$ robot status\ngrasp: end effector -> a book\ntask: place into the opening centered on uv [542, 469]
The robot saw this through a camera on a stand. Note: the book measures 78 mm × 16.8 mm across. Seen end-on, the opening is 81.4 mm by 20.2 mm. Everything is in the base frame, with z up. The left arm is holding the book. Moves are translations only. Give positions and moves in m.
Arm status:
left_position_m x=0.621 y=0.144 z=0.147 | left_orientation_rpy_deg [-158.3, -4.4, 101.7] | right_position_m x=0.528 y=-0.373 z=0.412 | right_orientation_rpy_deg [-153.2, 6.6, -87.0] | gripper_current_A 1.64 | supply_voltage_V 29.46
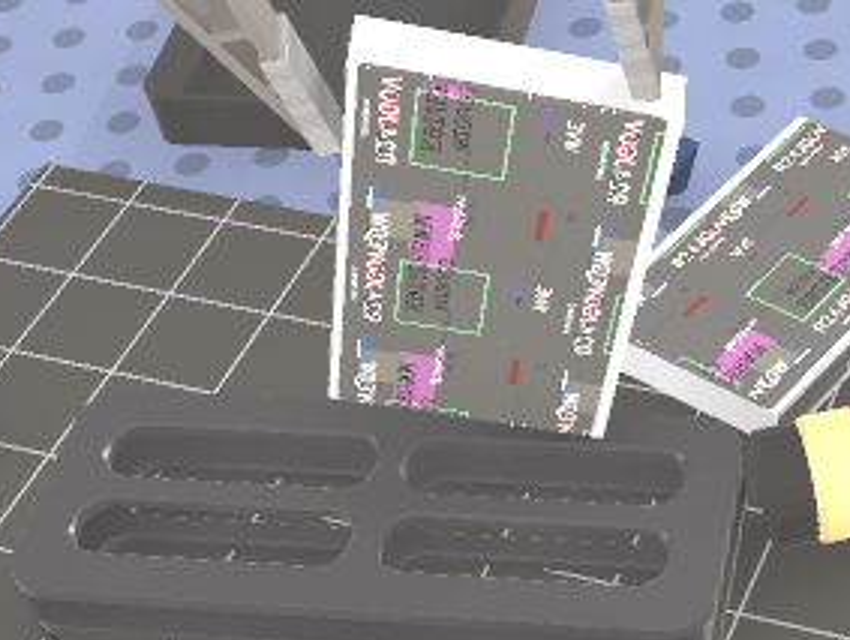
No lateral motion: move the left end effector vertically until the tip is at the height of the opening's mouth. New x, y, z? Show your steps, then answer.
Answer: Now at x=0.621 y=0.144 z=0.147
Move by x=0.000 y=0.000 z=-0.014
x: 0.621 + 0.000 = 0.621
y: 0.144 + 0.000 = 0.144
z: 0.147 - 0.014 = 0.133
So: x=0.621 y=0.144 z=0.133
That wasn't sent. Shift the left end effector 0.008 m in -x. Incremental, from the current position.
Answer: x=-0.008 y=0.000 z=0.000
